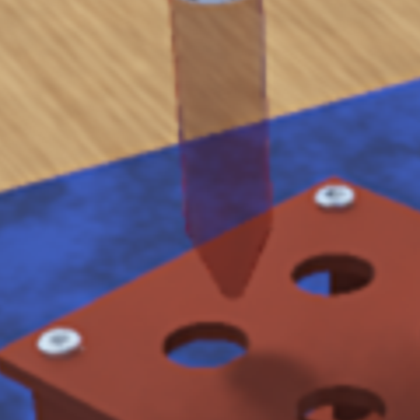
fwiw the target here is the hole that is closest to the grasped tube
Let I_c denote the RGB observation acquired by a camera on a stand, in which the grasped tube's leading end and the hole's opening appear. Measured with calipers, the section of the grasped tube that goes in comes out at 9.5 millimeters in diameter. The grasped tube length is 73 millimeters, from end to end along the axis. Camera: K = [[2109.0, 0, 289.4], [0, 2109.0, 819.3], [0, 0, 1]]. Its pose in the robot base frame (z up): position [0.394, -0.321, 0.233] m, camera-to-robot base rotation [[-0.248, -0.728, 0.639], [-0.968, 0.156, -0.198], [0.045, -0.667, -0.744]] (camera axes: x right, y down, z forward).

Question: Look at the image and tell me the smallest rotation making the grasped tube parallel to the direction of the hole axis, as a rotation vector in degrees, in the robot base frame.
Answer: [0, 4, 0]

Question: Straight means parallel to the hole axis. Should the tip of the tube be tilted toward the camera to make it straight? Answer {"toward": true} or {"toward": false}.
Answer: {"toward": true}

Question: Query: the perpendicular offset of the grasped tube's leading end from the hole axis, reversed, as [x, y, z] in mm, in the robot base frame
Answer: [1.5, 3.2, -0.4]

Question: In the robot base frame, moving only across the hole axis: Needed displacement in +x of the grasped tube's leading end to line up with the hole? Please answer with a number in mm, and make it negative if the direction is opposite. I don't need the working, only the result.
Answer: 1.5
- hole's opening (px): (206, 344)
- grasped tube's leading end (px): (232, 293)
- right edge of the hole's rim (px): (249, 341)
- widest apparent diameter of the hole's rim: 88 px
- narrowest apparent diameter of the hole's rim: 46 px
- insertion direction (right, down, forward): [0.04, 0.73, 0.69]
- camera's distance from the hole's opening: 24.8 cm
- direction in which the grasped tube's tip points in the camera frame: [0.03, 0.68, 0.74]
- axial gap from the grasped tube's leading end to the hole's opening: 6.8 mm
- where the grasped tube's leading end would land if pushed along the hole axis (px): (236, 346)
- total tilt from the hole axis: 4°
